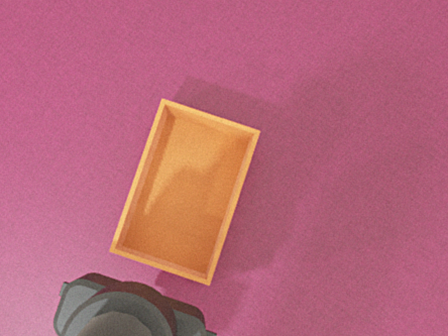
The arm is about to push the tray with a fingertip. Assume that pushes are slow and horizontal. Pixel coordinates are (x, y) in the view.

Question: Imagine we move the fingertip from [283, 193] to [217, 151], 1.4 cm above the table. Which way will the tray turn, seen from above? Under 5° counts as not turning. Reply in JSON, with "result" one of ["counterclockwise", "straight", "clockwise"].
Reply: {"result": "counterclockwise"}
